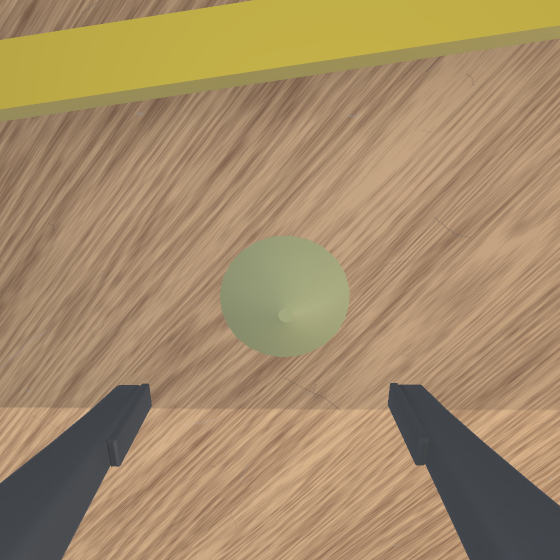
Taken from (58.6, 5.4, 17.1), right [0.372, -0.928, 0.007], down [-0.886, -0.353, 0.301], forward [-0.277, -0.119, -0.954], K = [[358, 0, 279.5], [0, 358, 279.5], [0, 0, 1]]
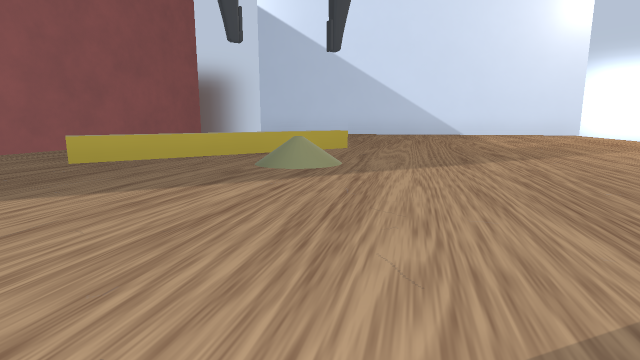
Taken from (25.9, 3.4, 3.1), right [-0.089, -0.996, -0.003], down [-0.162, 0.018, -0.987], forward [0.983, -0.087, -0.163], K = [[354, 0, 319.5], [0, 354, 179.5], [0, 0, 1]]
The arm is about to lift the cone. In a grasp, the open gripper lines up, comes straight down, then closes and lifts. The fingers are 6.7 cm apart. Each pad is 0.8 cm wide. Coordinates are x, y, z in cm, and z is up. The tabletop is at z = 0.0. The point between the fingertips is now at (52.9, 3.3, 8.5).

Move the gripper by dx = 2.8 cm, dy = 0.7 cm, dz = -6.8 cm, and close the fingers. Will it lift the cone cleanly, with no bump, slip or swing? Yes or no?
No

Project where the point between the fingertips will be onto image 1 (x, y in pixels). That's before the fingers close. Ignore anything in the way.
(281, 244)

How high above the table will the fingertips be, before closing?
1.7 cm

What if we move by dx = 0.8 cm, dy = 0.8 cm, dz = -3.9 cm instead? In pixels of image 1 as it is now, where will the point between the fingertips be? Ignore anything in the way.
(261, 307)
